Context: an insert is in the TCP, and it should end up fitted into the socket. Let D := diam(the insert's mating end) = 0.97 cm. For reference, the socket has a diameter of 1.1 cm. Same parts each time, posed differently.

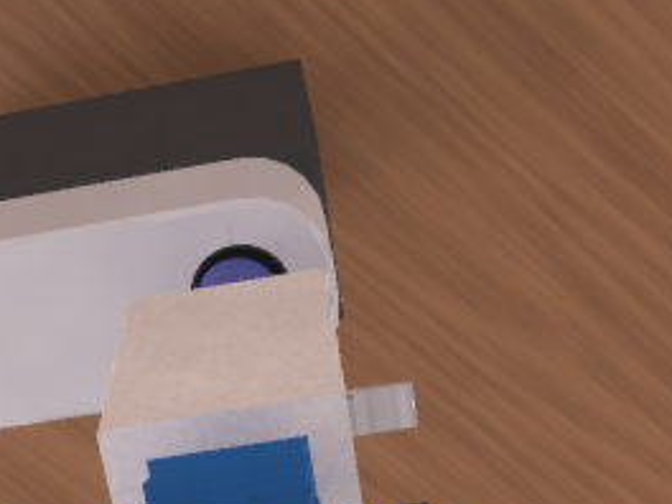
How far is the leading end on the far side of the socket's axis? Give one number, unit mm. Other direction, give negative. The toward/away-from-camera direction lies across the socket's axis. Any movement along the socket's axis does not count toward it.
-0.1

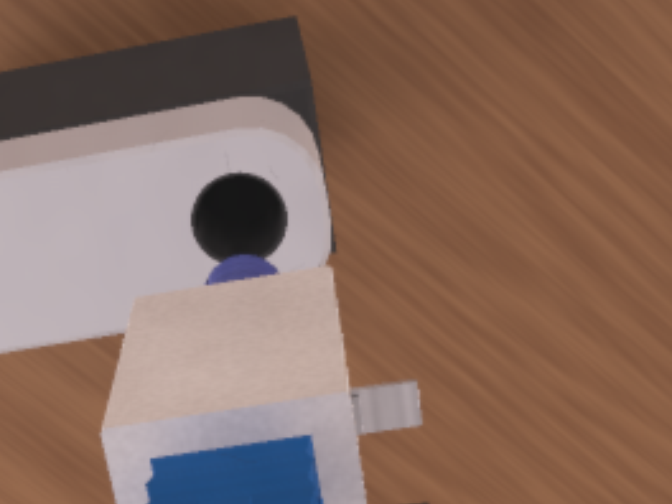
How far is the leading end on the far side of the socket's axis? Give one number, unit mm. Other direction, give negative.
4.7

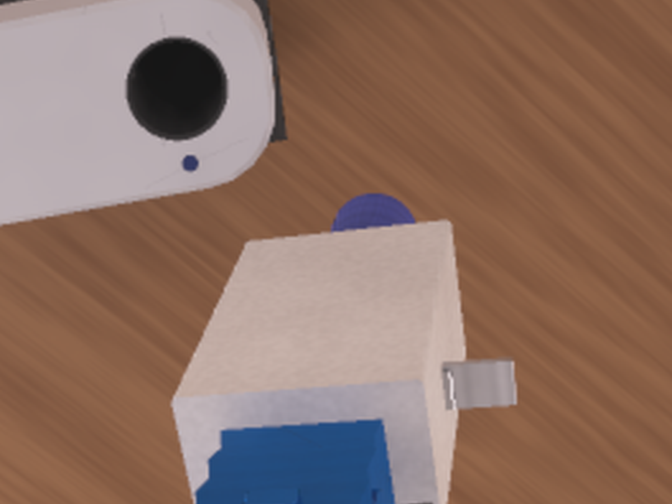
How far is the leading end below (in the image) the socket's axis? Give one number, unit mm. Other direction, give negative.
13.7
